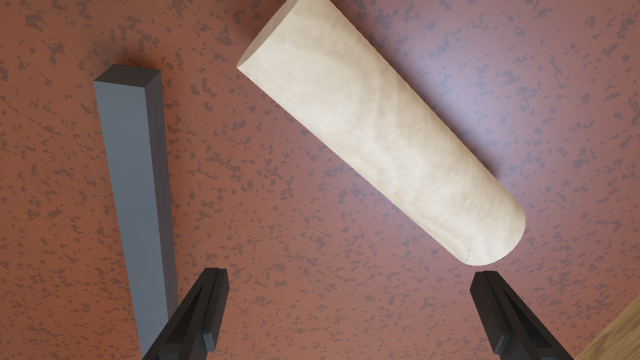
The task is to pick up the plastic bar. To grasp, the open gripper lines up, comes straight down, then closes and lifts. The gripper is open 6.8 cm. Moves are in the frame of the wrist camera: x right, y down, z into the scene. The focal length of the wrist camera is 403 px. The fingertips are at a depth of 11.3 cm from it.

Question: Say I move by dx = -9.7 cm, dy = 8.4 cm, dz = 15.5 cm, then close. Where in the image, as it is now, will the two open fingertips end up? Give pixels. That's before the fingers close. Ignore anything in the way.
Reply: (135, 347) and (238, 348)

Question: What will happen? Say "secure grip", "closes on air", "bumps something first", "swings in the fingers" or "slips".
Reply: secure grip

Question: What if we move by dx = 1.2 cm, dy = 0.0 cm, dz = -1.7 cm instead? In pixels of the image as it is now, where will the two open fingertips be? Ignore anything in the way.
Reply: (261, 294) and (546, 297)

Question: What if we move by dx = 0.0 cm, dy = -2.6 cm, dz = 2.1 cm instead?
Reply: (243, 183) and (447, 186)

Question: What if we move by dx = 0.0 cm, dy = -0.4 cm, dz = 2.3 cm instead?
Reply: (243, 248) and (446, 251)
